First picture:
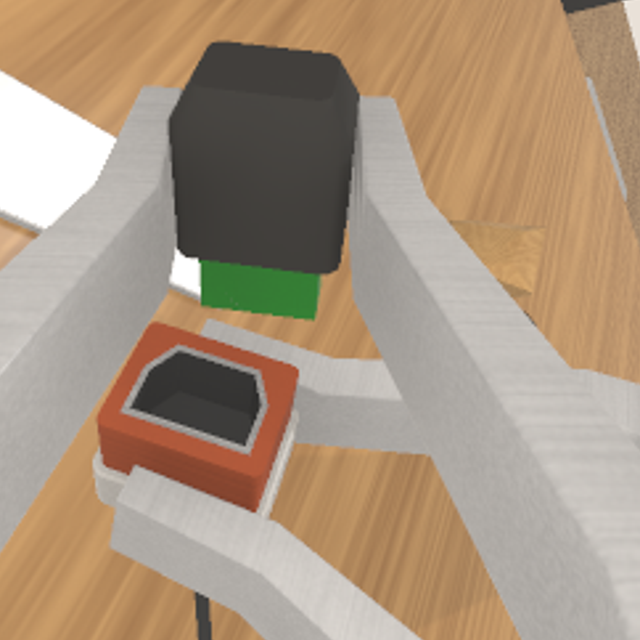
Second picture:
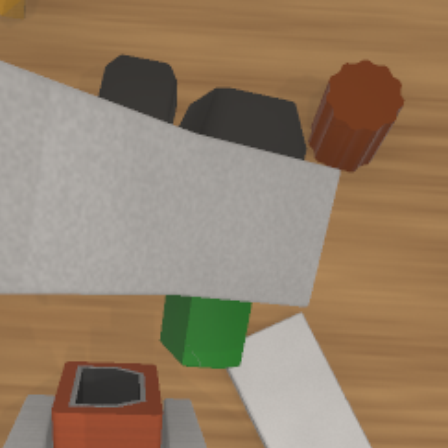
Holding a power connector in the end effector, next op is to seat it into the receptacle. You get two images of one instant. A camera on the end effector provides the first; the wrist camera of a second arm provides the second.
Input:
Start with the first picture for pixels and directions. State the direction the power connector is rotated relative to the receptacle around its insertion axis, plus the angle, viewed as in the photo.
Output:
counterclockwise, 8°
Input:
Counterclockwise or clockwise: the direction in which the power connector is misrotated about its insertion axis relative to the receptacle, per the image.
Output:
counterclockwise
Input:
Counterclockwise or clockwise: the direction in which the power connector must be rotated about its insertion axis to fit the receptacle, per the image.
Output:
clockwise
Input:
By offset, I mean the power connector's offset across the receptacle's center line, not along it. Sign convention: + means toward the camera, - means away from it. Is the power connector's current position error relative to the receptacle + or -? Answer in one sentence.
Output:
The error is -.
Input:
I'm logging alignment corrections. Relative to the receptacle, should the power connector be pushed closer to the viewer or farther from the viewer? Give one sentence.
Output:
It should be pushed closer to the viewer.
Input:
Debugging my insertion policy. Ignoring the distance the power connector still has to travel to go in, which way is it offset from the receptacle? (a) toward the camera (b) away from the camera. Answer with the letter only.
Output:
b
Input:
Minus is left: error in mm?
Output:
8.5 mm
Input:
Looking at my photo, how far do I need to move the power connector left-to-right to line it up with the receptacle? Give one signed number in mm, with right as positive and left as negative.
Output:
-8.5 mm
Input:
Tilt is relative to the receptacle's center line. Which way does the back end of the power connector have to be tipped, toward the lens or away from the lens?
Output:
Toward the lens
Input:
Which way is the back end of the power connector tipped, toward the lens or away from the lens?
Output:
Away from the lens
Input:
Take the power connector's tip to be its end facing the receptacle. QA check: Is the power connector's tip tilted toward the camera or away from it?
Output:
The tip is tilted 6° toward the camera.
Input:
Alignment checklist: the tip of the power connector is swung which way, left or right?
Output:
right
